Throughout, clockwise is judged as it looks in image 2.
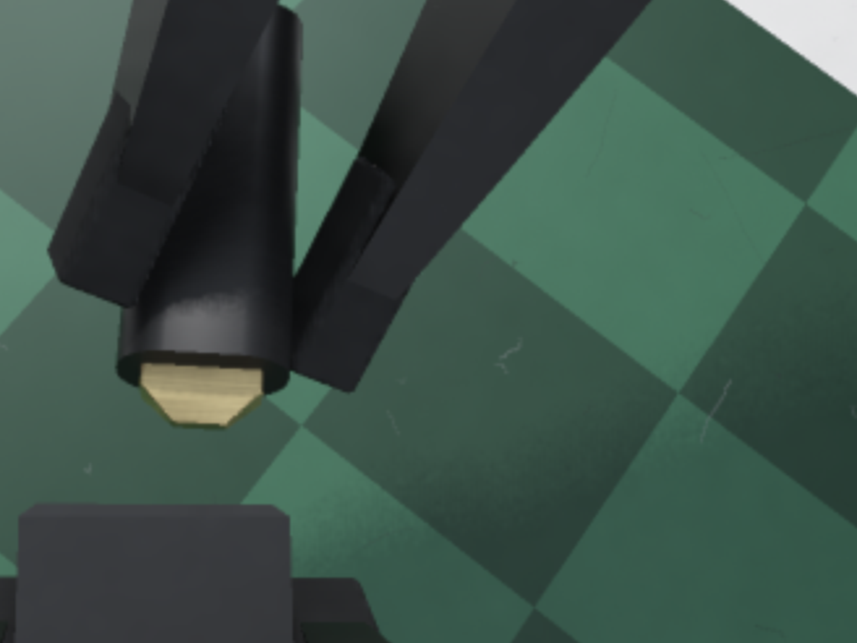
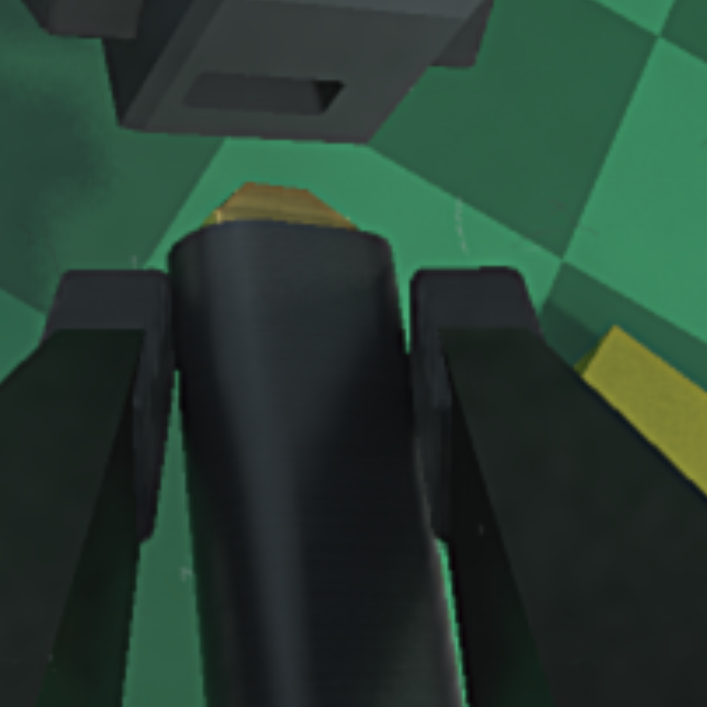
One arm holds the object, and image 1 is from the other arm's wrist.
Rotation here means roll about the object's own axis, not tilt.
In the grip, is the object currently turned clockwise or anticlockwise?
clockwise
